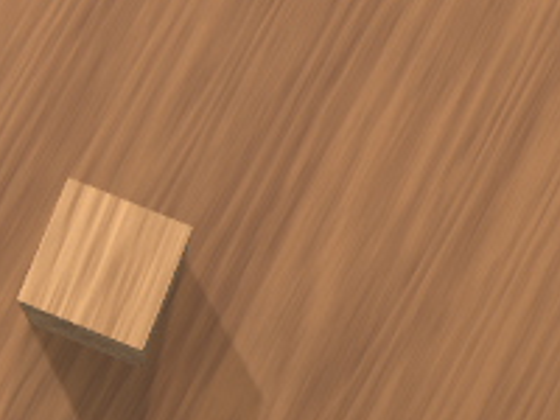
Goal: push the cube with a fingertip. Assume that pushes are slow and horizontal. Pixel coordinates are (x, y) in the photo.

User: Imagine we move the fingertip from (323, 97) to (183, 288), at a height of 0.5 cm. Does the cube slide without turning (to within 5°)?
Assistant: No.
